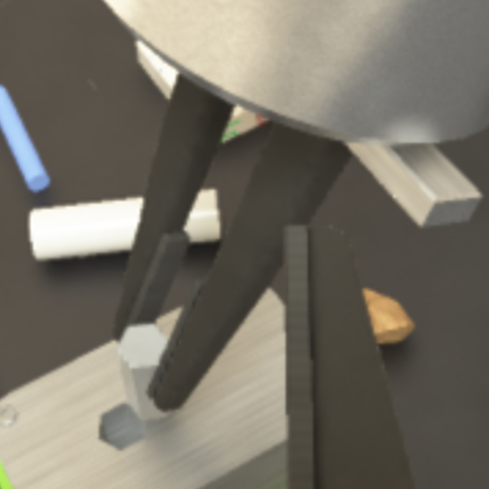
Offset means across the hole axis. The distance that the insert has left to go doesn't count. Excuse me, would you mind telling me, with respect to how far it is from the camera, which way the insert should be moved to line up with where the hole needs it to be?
Nearer the camera

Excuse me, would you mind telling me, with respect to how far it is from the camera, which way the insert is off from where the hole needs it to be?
Too far from the camera

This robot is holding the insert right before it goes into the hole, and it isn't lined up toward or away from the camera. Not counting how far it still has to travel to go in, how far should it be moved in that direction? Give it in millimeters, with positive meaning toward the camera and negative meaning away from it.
+2 mm

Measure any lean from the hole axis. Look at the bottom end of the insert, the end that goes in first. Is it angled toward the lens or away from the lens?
away

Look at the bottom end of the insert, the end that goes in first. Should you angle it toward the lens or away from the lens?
toward

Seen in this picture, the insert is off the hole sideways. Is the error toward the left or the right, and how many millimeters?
Toward the right, 8 mm

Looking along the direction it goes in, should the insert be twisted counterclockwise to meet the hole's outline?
Yes.

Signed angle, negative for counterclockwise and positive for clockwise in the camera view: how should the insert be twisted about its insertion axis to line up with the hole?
-23°
